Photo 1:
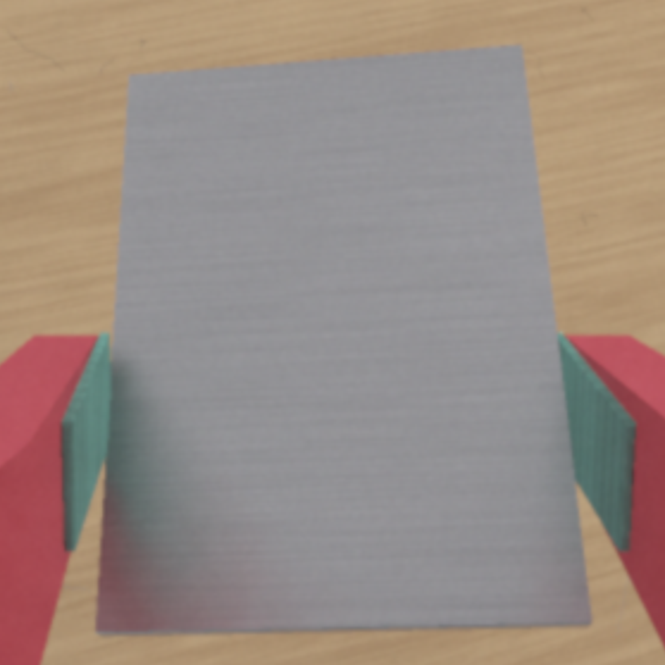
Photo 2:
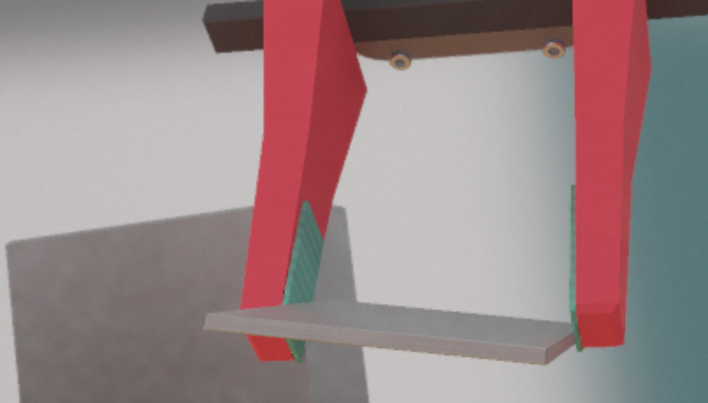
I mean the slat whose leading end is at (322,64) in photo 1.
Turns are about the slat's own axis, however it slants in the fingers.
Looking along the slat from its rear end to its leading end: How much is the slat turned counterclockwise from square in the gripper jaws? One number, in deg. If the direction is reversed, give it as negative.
8
